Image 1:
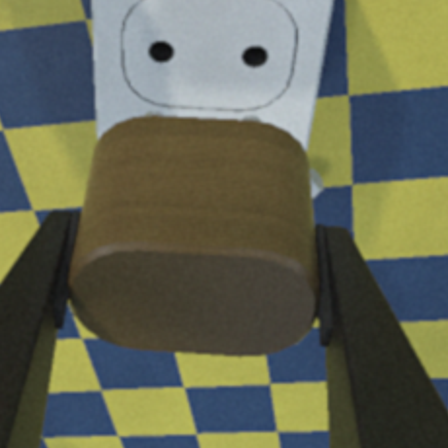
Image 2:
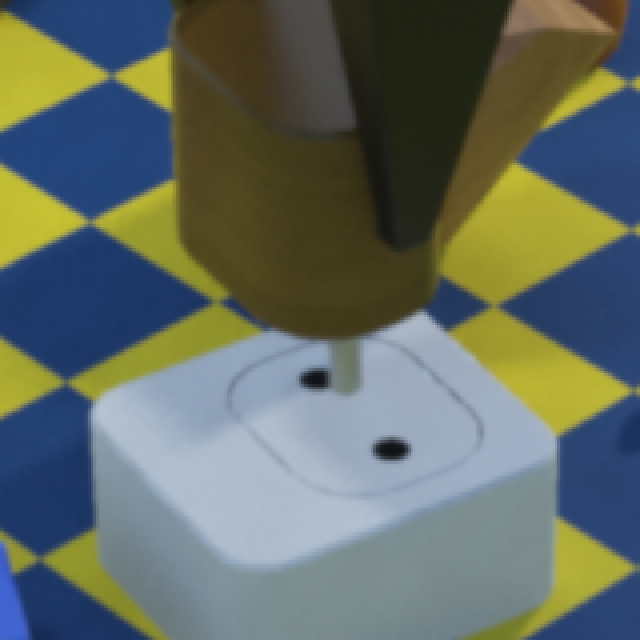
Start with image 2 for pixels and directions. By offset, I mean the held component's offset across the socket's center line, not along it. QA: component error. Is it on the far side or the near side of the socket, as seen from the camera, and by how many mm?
Near side, 3 mm
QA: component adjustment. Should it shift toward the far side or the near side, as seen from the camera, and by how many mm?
Far side, 3 mm
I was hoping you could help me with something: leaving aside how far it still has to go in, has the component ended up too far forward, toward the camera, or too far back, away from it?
forward
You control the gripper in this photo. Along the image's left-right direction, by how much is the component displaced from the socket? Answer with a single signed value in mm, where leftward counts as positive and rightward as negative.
+6 mm
